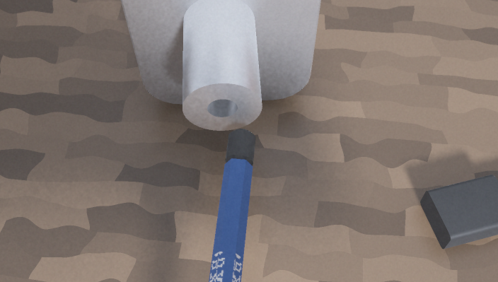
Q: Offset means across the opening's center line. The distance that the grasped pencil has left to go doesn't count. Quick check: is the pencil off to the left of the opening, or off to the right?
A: It's off to the right.
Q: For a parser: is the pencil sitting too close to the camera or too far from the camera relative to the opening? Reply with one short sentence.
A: It is too far from the camera.
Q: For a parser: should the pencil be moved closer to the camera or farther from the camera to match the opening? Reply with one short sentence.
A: It should be moved closer to the camera.
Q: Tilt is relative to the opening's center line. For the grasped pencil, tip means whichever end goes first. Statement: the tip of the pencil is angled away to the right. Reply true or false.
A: true
